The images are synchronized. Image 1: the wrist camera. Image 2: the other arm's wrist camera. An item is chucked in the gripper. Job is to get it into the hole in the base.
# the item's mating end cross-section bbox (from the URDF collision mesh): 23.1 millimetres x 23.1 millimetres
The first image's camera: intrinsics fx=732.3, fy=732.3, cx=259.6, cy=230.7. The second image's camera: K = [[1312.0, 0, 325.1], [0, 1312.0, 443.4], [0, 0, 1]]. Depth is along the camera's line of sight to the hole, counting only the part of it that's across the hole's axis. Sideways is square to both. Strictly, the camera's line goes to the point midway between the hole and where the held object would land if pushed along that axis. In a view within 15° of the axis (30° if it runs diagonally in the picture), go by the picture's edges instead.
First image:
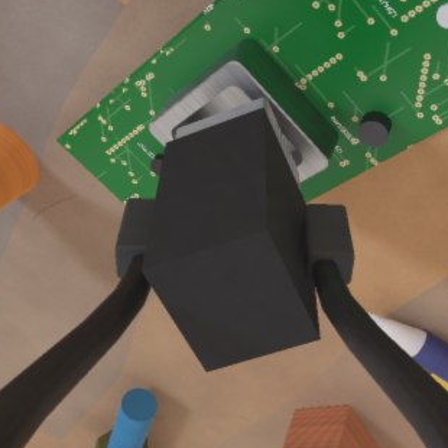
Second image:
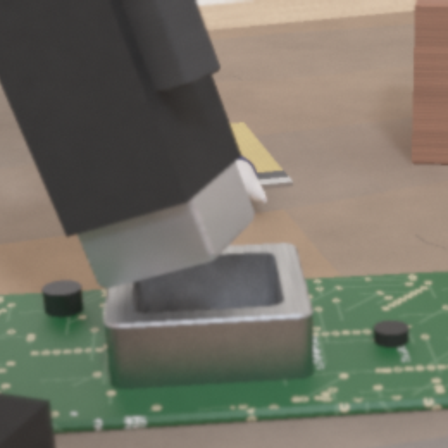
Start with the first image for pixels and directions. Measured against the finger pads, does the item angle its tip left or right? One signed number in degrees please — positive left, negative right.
0

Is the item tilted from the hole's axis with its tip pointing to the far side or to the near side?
Far side

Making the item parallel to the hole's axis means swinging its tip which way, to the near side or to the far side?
Near side

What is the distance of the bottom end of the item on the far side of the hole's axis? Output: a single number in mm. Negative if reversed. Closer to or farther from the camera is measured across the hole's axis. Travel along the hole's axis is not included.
-4.1

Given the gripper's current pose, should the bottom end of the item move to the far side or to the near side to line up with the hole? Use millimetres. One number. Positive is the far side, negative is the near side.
4.1

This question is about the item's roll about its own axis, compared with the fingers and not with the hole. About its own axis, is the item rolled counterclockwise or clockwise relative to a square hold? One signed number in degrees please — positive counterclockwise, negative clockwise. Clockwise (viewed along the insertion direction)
24

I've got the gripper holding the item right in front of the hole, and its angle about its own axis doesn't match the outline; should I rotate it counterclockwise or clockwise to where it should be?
Rotate it 22° counterclockwise.

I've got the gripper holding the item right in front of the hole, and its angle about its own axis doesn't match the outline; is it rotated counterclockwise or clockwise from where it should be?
It's rotated 22° clockwise from where it should be.

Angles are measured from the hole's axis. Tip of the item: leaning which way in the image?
Left

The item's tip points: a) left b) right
a

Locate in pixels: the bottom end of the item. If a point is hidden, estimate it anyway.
[238, 150]

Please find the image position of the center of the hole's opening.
[235, 146]

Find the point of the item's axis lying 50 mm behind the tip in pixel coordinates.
[235, 284]

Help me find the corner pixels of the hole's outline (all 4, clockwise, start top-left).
[167, 132], [234, 82], [307, 160], [236, 202]

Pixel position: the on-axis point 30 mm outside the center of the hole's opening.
[191, 222]

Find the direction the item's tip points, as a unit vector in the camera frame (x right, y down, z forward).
[-0.01, -0.59, 0.81]

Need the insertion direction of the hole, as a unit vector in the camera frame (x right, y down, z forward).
[0.30, -0.65, 0.70]

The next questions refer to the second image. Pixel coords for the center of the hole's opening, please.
[206, 281]

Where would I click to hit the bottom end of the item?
[180, 253]

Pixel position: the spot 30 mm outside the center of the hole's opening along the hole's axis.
[196, 114]

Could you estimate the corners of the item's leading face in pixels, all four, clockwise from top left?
[102, 290], [150, 247], [254, 219], [213, 260]

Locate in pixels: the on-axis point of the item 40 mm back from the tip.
[91, 30]

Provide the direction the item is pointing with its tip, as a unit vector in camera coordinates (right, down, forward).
[0.33, 0.87, 0.37]

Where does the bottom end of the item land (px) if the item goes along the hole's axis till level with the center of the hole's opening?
[182, 282]

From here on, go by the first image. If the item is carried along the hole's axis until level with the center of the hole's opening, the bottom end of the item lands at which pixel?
[246, 137]
